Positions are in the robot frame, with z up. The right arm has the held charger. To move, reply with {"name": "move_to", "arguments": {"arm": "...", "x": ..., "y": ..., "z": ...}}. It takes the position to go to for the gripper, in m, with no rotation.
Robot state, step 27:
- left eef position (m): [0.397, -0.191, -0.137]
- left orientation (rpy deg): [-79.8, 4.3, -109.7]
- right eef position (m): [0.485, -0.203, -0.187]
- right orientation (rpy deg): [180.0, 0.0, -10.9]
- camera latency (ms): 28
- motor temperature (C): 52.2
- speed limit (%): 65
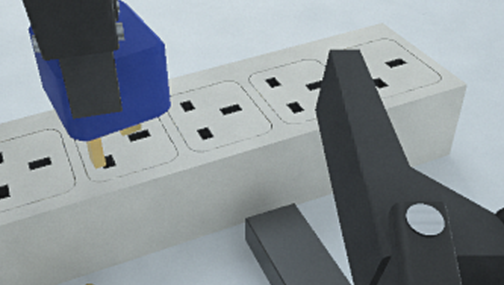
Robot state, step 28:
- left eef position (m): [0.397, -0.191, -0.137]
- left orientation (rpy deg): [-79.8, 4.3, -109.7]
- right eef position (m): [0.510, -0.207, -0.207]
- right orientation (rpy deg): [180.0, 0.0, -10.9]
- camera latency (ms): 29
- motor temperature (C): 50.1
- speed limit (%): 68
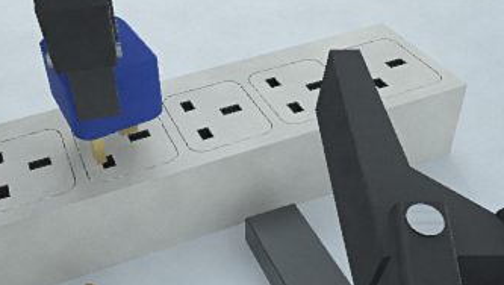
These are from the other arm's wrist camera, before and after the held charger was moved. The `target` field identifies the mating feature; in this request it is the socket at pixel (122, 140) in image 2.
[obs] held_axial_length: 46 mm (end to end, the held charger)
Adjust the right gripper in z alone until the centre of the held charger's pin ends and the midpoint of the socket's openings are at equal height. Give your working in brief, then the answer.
Now at [0.510, -0.207, -0.207]
Move by [0.000, 0.000, -0.003]
x: 0.510 + 0.000 = 0.510
y: -0.207 + 0.000 = -0.207
z: -0.207 - 0.003 = -0.210
=> {"name": "move_to", "arguments": {"arm": "right", "x": 0.510, "y": -0.207, "z": -0.210}}
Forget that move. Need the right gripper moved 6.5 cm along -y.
{"name": "move_to", "arguments": {"arm": "right", "x": 0.510, "y": -0.272, "z": -0.207}}
